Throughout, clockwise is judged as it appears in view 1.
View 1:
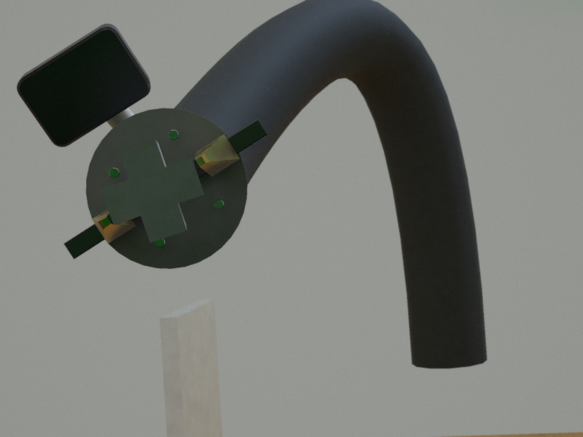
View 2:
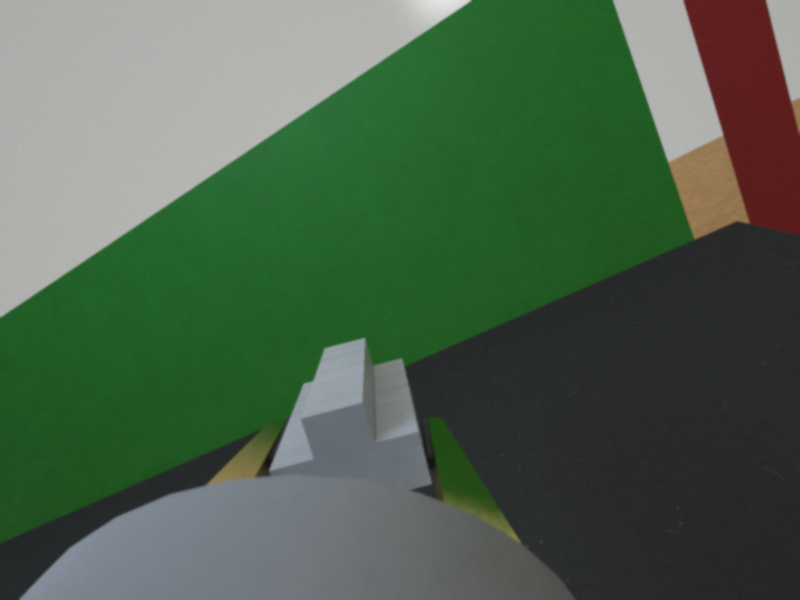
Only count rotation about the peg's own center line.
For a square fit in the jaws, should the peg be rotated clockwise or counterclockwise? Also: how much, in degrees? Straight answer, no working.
Counterclockwise, 14°
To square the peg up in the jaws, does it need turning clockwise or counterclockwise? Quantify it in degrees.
Counterclockwise, 14°
